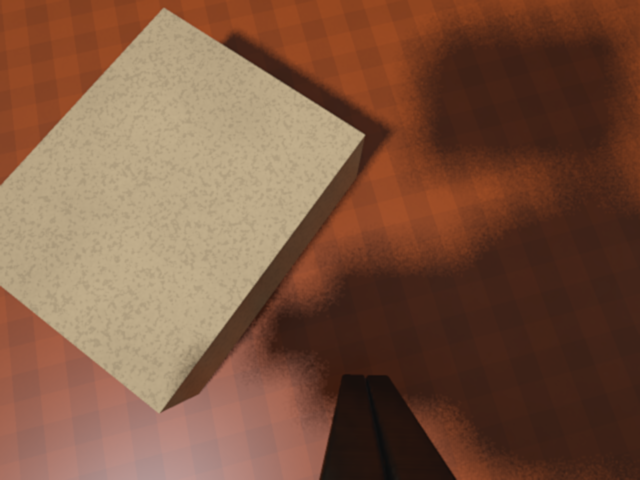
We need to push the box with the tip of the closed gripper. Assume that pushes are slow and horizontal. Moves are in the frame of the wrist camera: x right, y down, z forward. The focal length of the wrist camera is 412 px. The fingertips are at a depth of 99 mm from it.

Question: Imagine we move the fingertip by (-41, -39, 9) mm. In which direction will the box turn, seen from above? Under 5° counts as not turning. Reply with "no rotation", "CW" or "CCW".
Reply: no rotation

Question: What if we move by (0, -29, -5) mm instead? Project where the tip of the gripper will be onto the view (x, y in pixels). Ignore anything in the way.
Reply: (366, 273)
